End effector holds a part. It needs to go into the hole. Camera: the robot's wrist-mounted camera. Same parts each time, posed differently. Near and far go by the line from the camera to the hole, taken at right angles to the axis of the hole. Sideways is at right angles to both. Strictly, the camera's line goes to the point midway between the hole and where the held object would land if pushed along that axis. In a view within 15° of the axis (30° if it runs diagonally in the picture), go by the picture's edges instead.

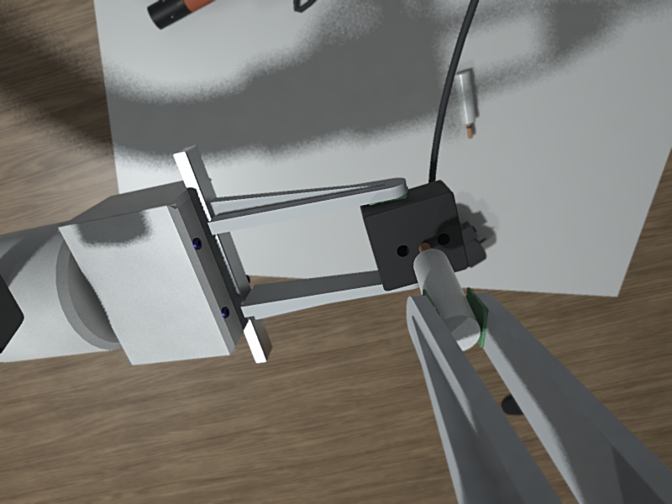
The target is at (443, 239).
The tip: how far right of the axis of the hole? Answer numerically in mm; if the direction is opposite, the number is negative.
-8
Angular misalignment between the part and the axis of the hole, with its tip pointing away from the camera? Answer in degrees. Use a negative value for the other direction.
-1
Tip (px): (424, 246)
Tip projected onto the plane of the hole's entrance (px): (423, 246)
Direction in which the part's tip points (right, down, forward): [0.00, -0.45, 0.90]

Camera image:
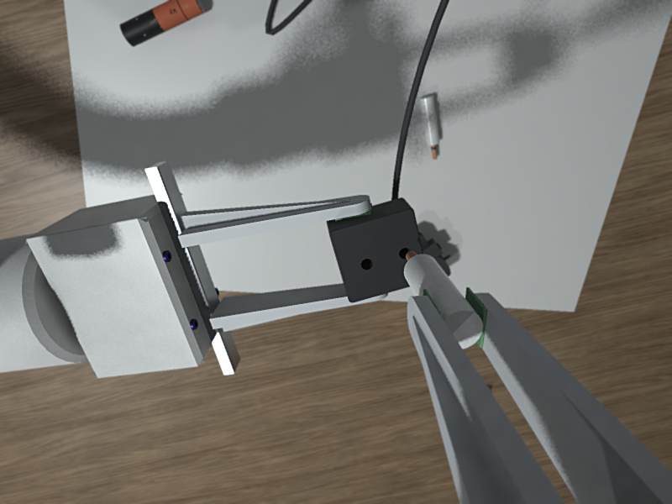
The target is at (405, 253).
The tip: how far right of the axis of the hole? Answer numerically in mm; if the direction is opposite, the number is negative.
+2
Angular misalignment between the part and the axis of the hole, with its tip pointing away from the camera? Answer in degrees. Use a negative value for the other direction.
-1
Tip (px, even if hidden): (410, 255)
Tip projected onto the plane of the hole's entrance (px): (405, 246)
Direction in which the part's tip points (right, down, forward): [-0.10, -0.37, 0.92]

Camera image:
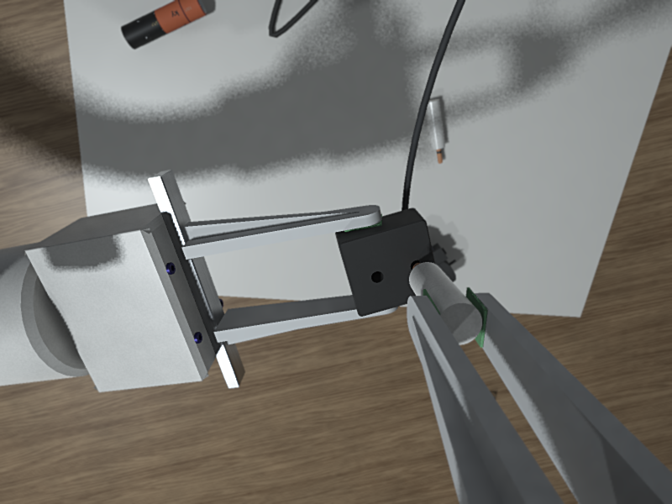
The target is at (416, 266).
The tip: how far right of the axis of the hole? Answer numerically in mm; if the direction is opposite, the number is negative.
0
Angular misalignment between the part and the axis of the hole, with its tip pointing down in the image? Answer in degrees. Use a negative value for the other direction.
+7
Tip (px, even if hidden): (417, 267)
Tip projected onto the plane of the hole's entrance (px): (417, 266)
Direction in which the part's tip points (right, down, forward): [-0.04, -0.25, 0.97]

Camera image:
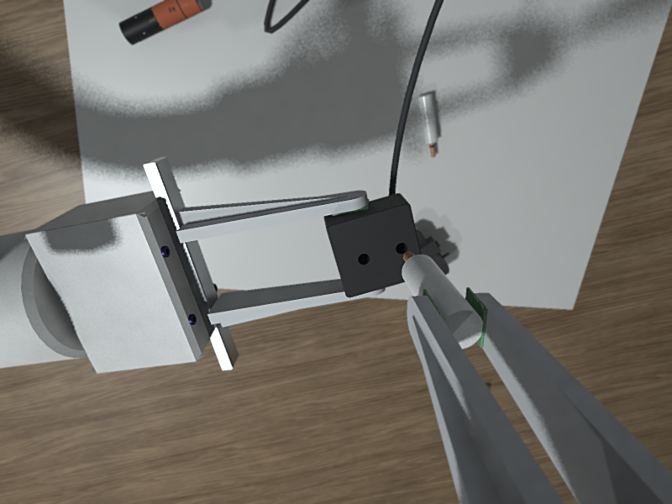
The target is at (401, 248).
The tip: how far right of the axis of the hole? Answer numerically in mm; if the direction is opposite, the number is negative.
+1
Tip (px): (407, 255)
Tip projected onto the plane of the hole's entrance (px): (401, 245)
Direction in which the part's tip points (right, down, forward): [-0.13, -0.36, 0.92]

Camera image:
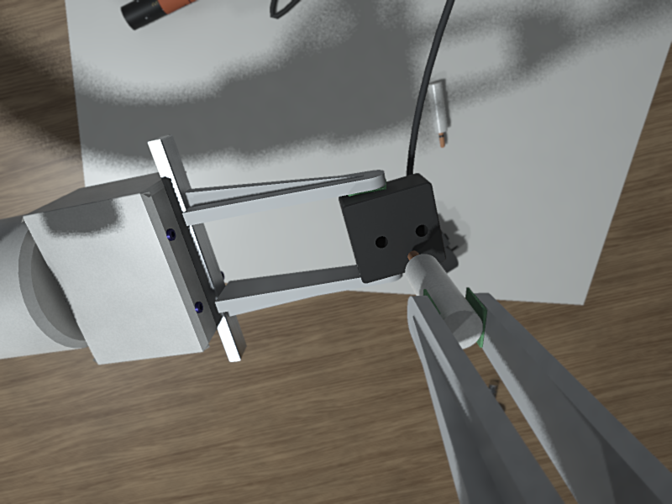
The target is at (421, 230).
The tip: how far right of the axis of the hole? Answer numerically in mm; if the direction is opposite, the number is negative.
-4
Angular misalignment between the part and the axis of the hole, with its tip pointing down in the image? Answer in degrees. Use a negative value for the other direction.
0
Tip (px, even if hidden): (412, 254)
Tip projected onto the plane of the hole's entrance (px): (411, 252)
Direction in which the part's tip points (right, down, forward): [-0.09, -0.37, 0.93]

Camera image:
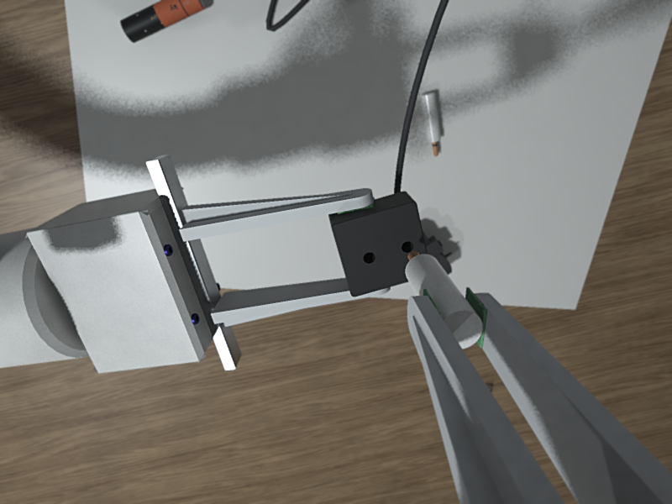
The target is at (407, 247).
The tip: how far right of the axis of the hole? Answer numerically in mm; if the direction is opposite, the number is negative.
0
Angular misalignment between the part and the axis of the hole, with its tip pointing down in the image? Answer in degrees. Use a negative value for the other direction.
0
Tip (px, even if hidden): (412, 254)
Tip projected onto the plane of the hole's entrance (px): (407, 247)
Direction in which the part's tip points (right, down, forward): [-0.09, -0.37, 0.93]

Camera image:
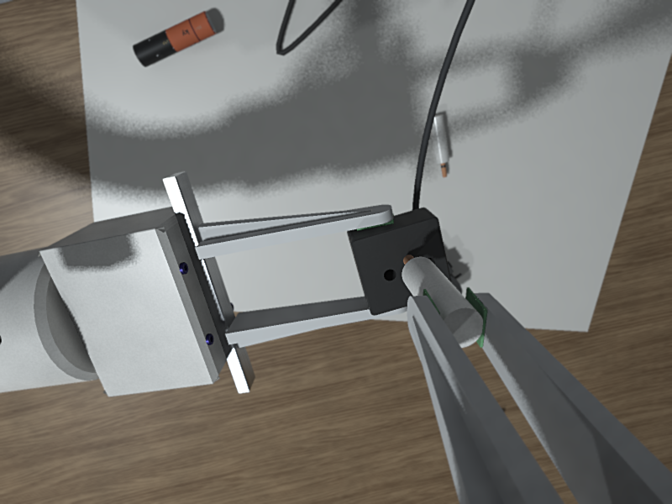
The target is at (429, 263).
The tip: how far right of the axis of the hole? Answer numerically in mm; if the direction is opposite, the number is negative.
-9
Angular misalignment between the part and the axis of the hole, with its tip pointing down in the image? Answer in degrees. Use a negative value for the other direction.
-1
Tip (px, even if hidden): (408, 259)
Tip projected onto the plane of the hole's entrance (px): (407, 257)
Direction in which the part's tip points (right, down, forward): [-0.12, -0.33, 0.94]

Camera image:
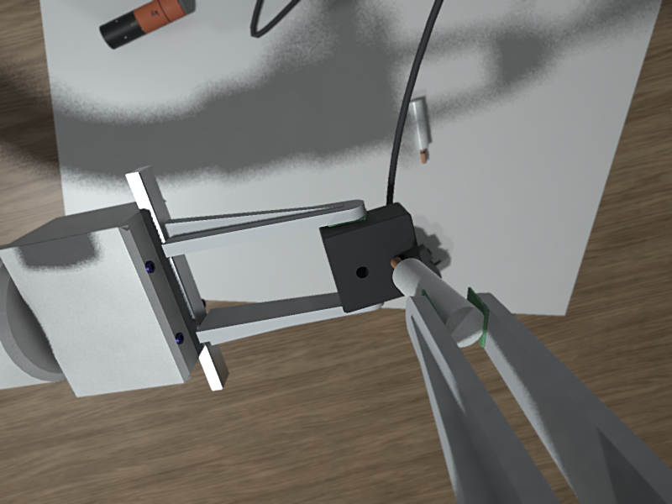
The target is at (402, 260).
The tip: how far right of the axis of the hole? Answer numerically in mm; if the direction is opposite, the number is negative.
-3
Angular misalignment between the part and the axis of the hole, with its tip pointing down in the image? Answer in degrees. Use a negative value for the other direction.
+2
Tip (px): (395, 261)
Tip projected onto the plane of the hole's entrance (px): (394, 261)
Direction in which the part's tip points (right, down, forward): [-0.23, -0.31, 0.92]
